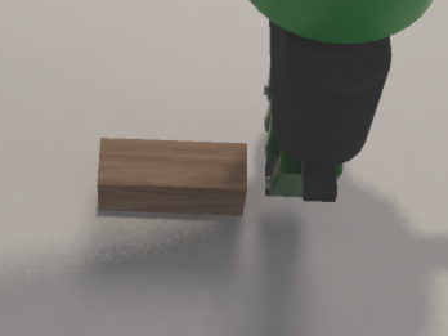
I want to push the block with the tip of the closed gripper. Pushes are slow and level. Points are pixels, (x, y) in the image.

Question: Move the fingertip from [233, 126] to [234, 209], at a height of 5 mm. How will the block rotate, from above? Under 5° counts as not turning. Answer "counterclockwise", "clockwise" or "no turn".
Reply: clockwise
